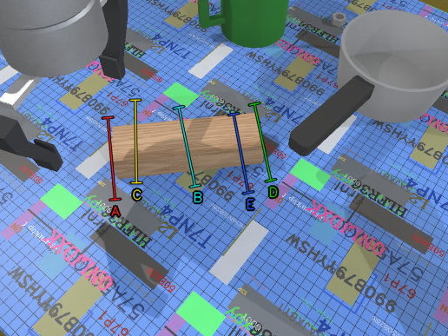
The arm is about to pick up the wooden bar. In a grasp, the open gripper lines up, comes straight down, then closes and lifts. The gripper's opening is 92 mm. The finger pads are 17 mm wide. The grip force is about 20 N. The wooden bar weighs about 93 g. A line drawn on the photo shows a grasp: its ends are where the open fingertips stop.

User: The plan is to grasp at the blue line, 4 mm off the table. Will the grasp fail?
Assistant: No.
